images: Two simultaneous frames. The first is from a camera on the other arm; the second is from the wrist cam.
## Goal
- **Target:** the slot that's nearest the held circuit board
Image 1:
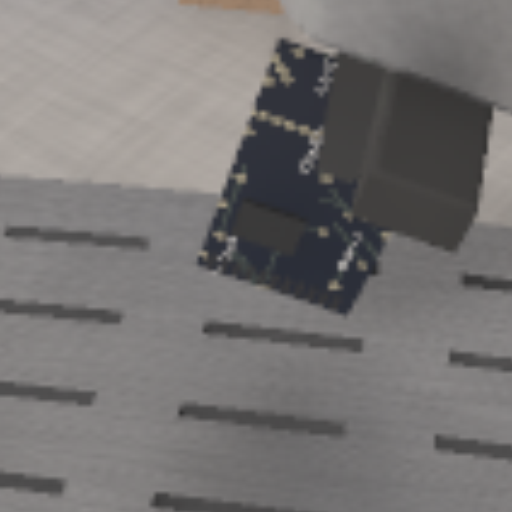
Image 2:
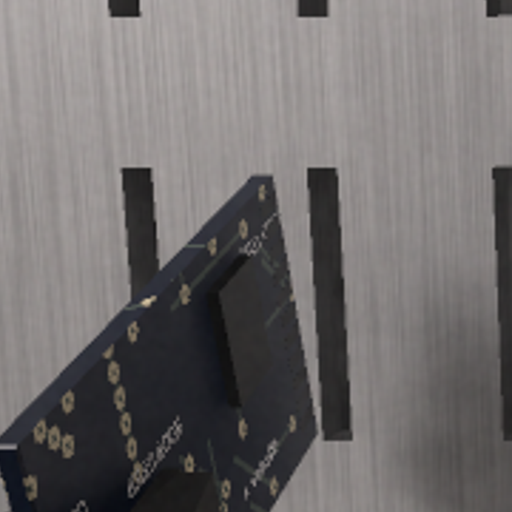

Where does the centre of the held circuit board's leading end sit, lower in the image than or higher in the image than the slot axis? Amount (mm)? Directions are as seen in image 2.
1.0 mm higher
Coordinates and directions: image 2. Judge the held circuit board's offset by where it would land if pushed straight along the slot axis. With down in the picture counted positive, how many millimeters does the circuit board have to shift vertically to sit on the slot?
1.0 mm
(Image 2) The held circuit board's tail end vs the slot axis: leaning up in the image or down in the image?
down
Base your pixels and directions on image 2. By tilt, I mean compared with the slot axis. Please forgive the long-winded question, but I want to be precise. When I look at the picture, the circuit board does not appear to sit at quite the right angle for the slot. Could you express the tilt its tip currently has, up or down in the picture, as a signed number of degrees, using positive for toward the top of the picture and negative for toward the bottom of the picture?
+17.2°
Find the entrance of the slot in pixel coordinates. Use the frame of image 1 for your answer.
(282, 336)
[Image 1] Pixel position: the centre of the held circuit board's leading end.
(273, 288)
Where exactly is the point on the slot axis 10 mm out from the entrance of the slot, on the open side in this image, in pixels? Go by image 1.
(280, 293)
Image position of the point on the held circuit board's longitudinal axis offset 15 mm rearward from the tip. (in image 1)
(300, 224)
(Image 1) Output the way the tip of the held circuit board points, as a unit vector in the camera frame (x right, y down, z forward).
[-0.28, 0.48, 0.83]
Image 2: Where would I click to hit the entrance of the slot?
(329, 306)
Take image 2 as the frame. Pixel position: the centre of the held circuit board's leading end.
(287, 308)
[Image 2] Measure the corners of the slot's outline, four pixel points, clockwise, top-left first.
(306, 167), (337, 167), (352, 441), (322, 441)
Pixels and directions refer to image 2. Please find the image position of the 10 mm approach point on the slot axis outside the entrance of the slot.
(293, 319)
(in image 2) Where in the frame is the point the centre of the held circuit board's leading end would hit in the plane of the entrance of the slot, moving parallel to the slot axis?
(329, 294)
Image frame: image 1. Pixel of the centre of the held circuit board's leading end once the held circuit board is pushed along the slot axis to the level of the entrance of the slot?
(276, 335)
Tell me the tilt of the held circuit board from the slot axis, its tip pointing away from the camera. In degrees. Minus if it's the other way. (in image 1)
4.3
